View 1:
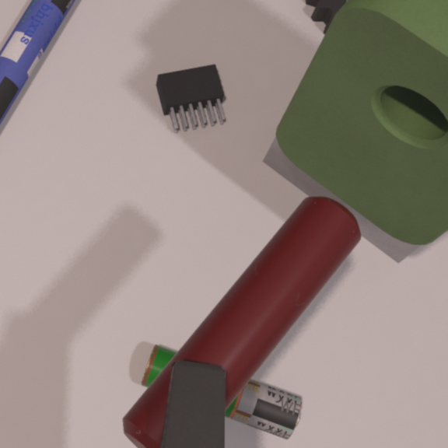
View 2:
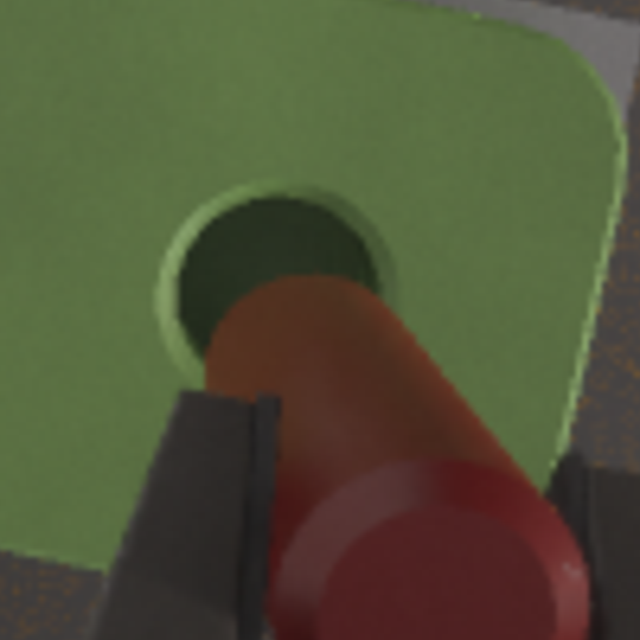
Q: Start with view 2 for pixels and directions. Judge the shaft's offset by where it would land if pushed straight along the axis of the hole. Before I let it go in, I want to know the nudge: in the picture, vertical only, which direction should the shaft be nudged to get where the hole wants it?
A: Up

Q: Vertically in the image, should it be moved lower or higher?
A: Higher

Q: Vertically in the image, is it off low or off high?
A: Low
